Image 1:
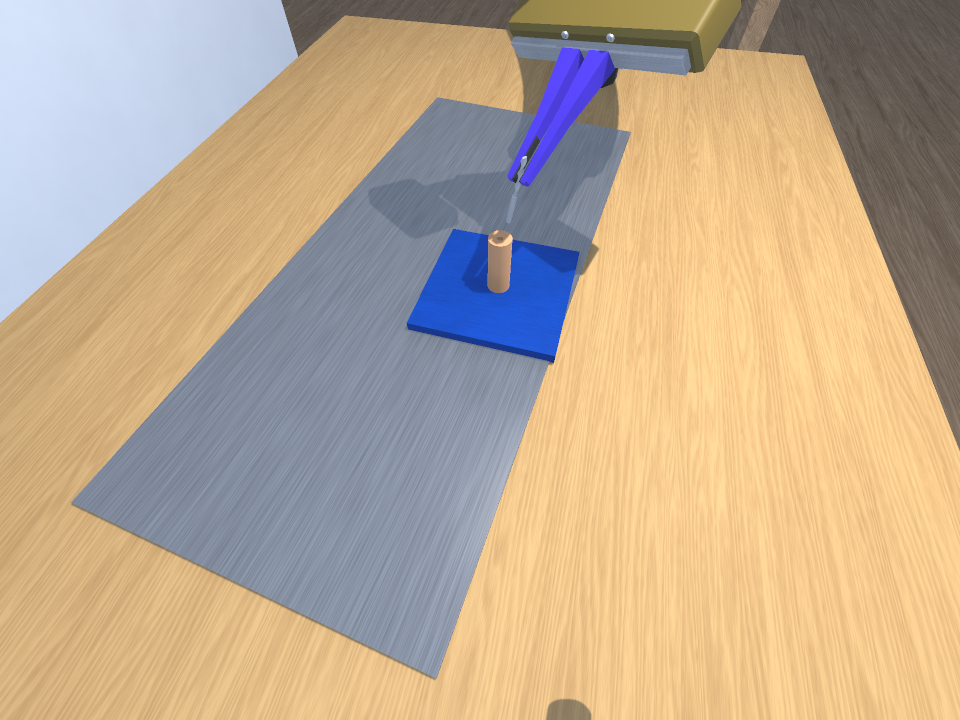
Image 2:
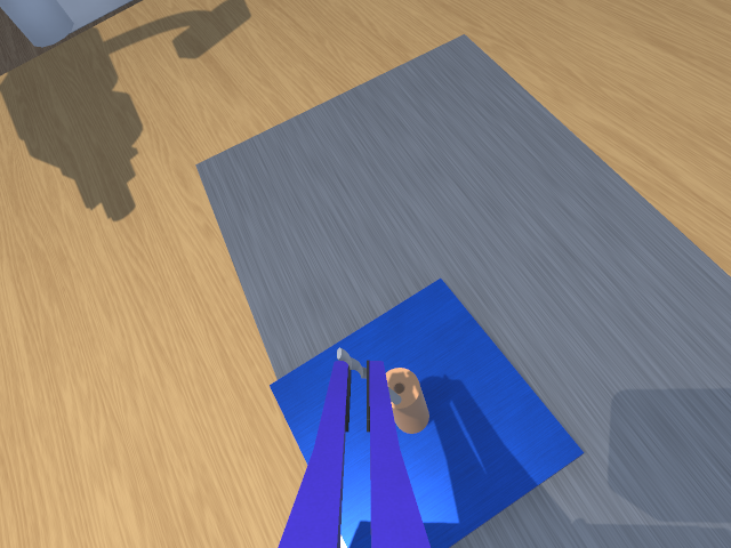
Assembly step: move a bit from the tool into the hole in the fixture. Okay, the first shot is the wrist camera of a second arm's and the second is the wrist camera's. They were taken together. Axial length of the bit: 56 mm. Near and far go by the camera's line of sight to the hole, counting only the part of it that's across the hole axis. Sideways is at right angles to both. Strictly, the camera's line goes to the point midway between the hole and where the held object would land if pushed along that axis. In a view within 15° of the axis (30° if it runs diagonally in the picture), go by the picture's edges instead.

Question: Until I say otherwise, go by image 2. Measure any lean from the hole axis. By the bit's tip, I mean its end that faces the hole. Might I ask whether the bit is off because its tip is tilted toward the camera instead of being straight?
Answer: Yes
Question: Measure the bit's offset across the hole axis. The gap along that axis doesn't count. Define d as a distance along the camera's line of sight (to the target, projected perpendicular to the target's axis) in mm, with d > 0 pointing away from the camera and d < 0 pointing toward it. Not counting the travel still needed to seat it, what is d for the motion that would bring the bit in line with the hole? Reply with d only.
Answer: 7.8
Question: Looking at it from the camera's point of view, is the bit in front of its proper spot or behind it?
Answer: front
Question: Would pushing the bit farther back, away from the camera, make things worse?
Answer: No
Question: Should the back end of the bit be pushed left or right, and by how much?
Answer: Right, 10°
